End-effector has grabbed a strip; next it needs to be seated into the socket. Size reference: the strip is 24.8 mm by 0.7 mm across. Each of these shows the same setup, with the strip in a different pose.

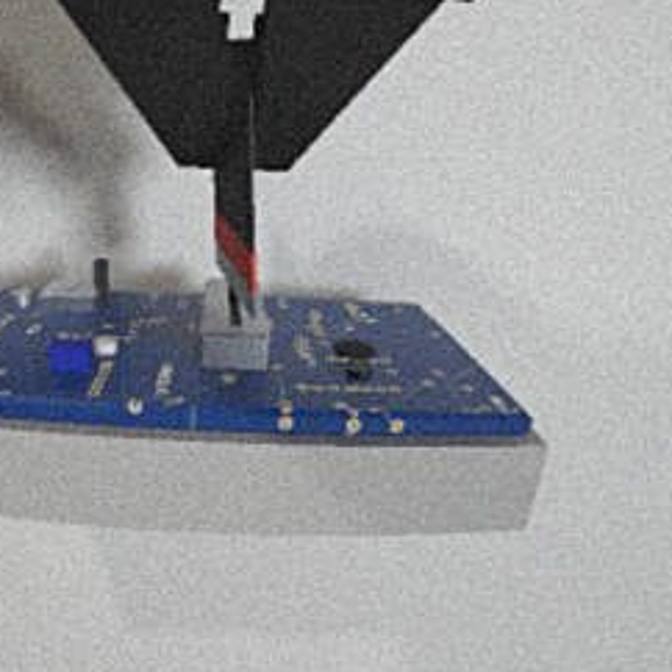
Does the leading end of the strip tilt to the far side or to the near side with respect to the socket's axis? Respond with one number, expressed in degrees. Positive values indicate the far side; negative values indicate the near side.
+8.1
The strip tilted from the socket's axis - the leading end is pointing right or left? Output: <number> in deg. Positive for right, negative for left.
+4.0
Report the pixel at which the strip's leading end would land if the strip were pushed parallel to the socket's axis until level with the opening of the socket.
(233, 305)
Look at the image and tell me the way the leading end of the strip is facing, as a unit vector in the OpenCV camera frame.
[0.04, 0.91, 0.42]

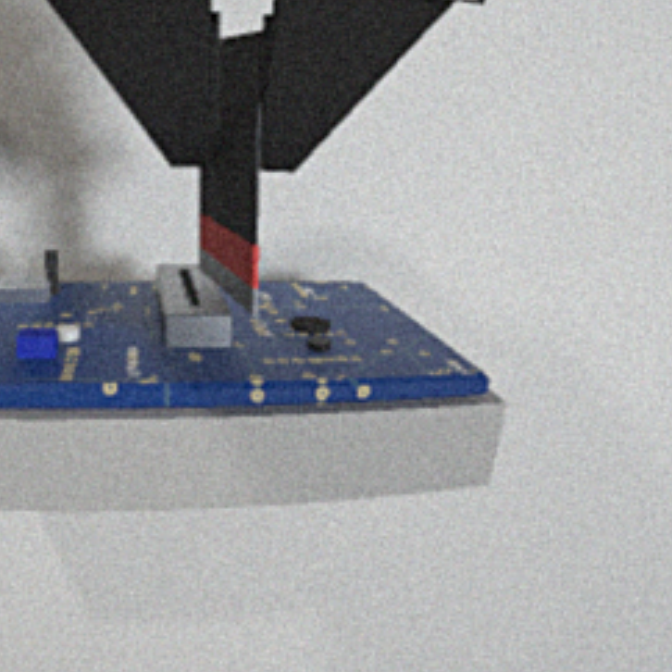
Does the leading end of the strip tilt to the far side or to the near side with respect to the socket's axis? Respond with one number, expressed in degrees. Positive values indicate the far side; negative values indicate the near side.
+3.7
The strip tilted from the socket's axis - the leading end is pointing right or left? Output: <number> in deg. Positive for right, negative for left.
+1.5
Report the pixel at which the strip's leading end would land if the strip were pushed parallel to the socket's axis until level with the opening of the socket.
(224, 294)
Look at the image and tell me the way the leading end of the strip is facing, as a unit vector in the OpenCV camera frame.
[0.00, 0.94, 0.35]

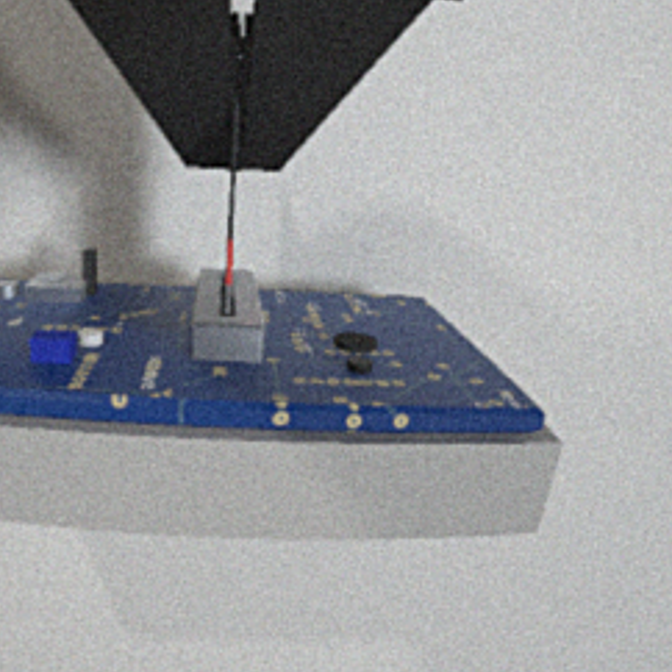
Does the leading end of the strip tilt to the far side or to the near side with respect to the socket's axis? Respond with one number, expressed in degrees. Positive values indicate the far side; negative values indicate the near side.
0.0
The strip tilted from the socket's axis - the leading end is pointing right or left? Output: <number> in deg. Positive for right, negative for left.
0.0
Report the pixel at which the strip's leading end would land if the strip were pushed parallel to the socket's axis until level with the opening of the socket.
(227, 291)
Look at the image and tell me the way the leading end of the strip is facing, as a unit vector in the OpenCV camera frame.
[-0.04, 0.96, 0.29]

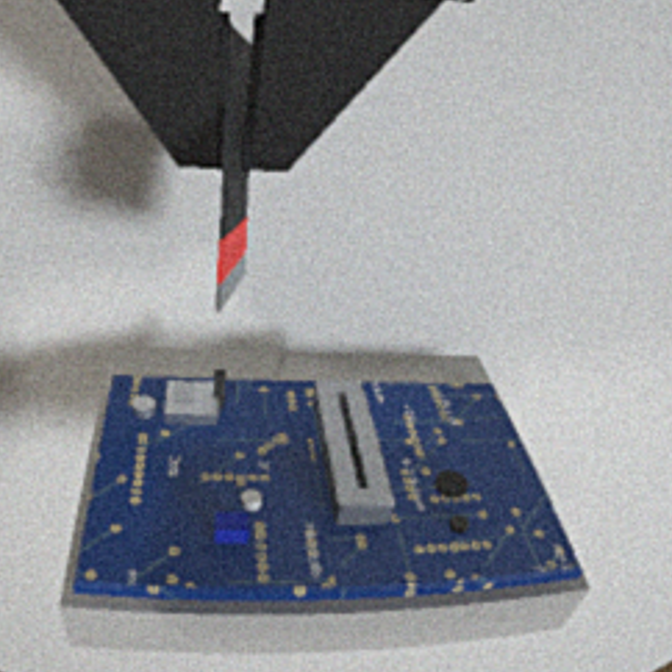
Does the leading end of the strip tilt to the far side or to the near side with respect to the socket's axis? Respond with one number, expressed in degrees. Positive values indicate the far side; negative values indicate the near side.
-15.8
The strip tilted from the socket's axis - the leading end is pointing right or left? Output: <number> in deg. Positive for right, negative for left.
+3.0
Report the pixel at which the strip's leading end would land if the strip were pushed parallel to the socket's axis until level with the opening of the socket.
(222, 434)
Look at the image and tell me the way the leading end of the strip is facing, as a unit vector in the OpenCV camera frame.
[-0.04, 0.96, 0.29]

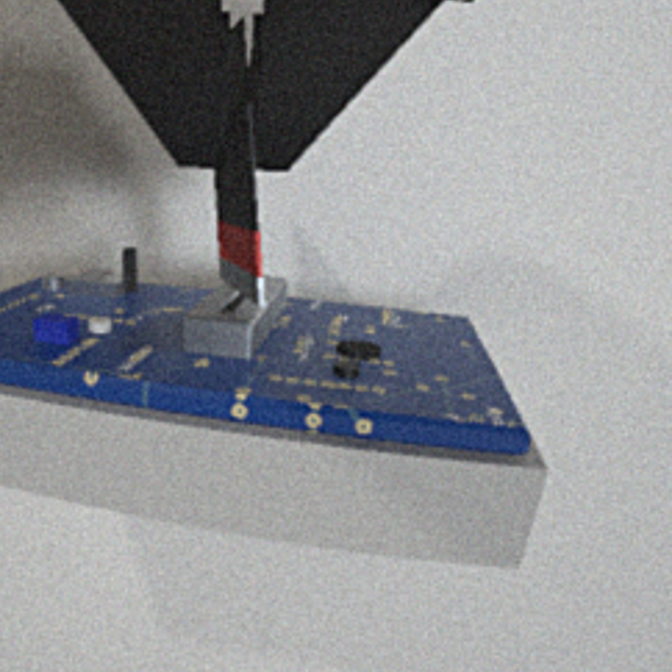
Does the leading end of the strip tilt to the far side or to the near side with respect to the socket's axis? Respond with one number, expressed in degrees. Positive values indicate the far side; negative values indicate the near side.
-1.3
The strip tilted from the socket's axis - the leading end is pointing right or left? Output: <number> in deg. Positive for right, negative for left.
+6.8
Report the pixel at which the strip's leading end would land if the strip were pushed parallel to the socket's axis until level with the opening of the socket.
(239, 296)
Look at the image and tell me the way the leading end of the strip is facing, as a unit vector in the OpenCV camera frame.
[0.07, 0.97, 0.23]

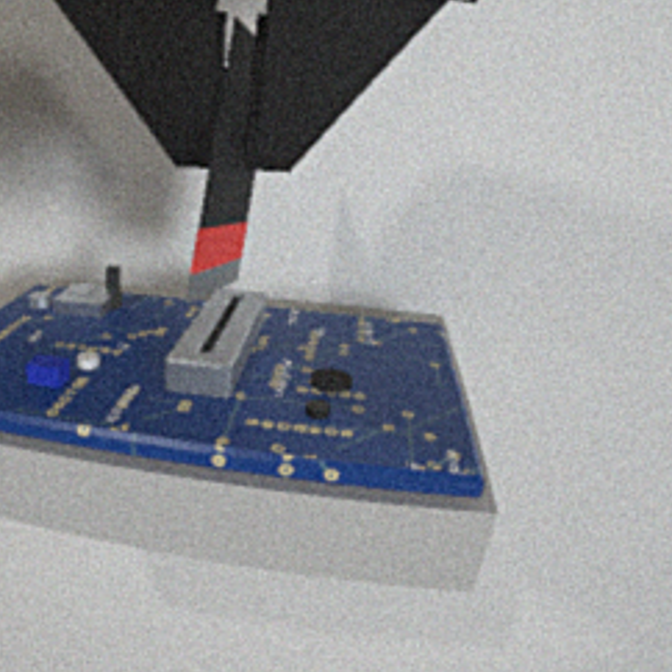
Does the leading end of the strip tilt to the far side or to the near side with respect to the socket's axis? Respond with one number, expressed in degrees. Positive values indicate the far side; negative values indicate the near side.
-7.3
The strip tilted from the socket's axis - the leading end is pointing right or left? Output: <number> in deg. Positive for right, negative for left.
-8.1
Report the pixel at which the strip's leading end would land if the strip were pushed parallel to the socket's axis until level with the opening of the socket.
(213, 333)
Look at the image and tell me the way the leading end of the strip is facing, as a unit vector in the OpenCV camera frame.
[-0.16, 0.96, 0.24]

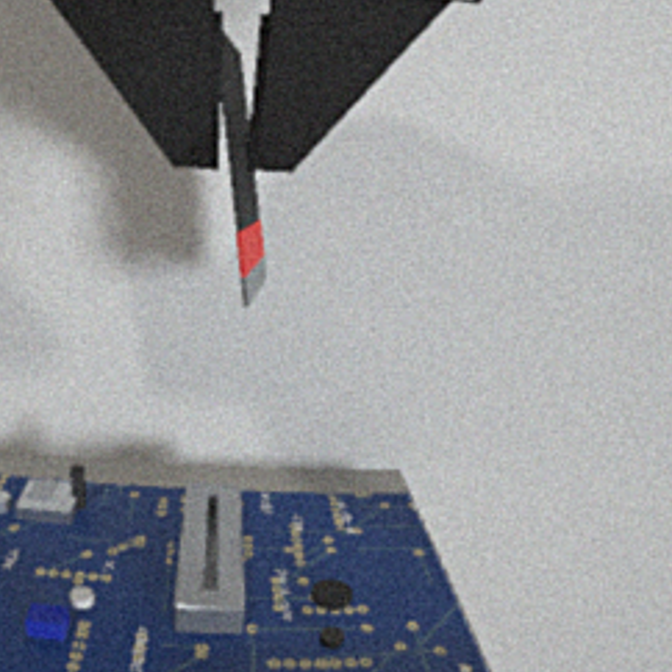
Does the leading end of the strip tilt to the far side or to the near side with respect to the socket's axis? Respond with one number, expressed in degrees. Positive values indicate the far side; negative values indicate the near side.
-4.7
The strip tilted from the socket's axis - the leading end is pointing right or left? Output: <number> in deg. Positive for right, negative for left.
+9.0
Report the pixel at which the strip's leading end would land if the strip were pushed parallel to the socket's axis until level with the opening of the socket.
(242, 504)
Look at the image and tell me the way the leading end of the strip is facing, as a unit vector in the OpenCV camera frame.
[0.11, 0.97, 0.20]

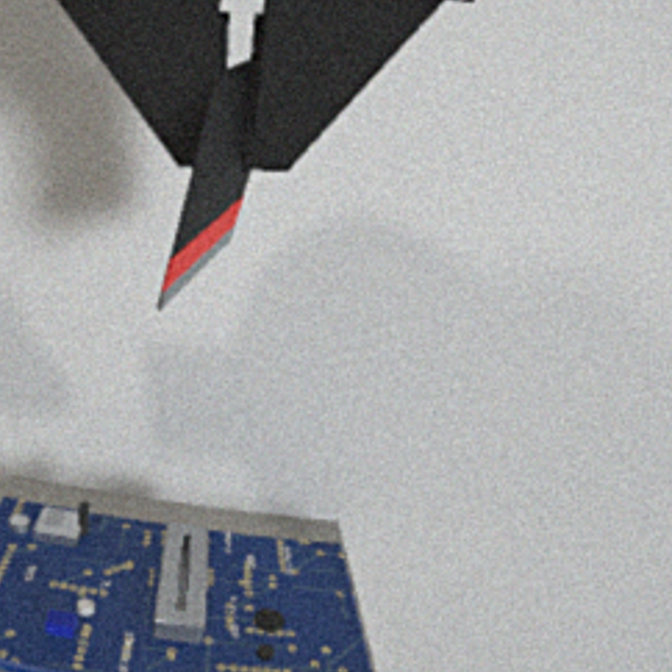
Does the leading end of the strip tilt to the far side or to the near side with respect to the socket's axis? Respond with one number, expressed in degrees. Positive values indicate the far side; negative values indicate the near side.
+23.9
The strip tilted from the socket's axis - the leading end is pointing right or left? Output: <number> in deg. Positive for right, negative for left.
-6.9
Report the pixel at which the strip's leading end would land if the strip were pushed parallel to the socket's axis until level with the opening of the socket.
(154, 577)
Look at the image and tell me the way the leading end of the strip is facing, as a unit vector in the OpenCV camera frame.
[-0.24, 0.72, 0.65]
